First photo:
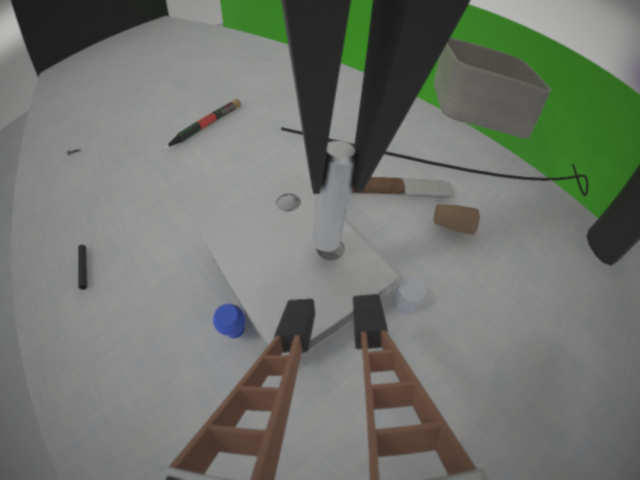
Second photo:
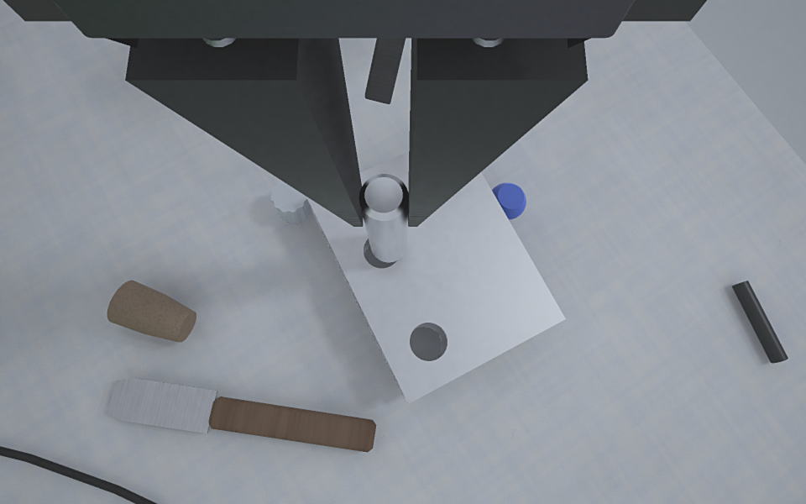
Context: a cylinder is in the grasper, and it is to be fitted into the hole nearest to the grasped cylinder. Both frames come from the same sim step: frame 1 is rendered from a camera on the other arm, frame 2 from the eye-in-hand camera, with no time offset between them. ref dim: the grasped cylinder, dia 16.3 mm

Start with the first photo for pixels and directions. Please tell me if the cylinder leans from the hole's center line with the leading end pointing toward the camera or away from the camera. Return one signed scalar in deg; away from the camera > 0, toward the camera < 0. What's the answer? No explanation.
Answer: -1

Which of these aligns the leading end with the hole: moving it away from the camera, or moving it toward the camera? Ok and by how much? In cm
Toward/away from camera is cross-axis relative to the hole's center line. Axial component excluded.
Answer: away, 0.10 cm

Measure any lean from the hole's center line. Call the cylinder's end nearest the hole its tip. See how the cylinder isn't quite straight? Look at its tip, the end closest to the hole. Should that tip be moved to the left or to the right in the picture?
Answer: Right

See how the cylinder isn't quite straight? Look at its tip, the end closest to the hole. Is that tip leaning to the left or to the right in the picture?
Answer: Left

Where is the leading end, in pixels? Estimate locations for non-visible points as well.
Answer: (326, 241)

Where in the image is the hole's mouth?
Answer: (330, 248)

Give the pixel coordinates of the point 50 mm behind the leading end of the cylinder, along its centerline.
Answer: (336, 174)

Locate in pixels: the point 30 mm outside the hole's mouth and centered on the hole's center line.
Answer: (332, 214)

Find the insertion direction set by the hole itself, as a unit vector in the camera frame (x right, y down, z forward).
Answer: [-0.01, 0.60, 0.80]

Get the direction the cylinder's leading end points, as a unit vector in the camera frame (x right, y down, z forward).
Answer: [-0.08, 0.61, 0.79]

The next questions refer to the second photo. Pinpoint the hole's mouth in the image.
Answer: (381, 250)

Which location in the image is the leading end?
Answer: (389, 245)

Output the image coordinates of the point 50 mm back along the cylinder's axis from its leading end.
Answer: (385, 209)

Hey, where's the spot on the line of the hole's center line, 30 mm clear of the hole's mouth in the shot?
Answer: (383, 231)

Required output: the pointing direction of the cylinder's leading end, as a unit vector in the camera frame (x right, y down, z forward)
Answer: [0.00, 0.24, 0.97]

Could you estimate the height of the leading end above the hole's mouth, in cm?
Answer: 0.75 cm

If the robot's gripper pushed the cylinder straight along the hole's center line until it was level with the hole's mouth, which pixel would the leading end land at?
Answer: (388, 249)

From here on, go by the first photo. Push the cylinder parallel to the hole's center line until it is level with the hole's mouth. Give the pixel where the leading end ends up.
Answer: (325, 249)
